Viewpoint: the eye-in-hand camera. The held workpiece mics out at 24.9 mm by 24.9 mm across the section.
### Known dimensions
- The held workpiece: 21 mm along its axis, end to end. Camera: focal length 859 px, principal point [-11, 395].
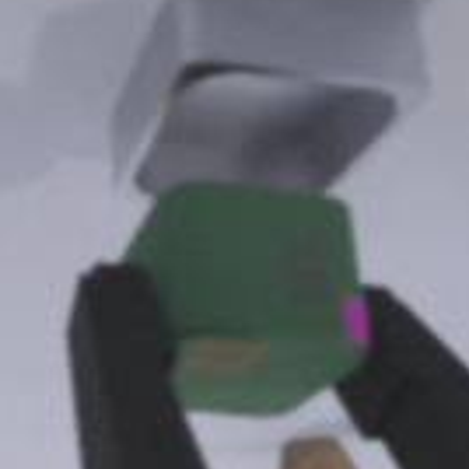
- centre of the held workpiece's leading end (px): [225, 237]
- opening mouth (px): [256, 149]
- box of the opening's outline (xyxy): [121, 68, 421, 212]
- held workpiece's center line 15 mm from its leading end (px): [233, 340]
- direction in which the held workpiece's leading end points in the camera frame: [0.03, -0.93, 0.36]
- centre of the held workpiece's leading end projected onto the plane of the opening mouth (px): [219, 154]
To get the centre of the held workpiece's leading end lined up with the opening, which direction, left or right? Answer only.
right
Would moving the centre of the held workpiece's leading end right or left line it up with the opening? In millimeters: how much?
4.9 mm right
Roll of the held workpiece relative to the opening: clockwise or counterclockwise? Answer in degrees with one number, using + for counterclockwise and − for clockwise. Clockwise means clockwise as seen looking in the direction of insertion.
-1
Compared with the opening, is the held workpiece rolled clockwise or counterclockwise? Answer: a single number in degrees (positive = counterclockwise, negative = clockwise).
-1
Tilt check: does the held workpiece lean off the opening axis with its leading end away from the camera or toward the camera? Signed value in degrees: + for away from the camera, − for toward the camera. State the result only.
4
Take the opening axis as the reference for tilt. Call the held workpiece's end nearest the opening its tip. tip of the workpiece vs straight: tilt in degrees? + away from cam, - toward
+4°
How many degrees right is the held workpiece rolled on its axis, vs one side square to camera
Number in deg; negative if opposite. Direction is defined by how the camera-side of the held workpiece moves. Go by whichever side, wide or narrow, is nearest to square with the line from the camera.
25
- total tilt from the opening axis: 4 degrees
